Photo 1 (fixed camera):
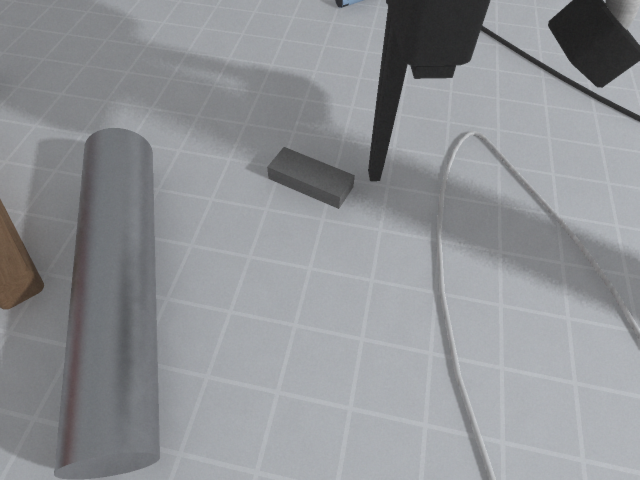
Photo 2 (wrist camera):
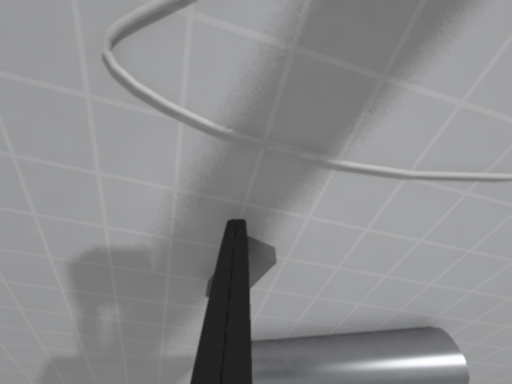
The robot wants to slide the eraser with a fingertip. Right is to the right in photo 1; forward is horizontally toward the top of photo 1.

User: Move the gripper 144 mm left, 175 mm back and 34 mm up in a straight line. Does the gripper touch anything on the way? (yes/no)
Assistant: yes
